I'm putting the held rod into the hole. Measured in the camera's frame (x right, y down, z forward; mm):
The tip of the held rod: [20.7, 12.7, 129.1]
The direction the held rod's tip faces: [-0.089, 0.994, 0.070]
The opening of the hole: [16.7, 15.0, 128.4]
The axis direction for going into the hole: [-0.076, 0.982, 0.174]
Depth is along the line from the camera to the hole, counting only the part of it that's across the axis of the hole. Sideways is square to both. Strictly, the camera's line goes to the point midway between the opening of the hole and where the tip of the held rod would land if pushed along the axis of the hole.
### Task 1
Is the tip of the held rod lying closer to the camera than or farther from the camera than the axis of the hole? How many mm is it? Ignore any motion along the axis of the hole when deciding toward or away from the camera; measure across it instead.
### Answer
2 mm farther
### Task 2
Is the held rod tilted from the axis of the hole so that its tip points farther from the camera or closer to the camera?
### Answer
closer
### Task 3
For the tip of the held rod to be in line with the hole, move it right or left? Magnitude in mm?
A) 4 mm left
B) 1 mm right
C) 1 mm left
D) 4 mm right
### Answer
A
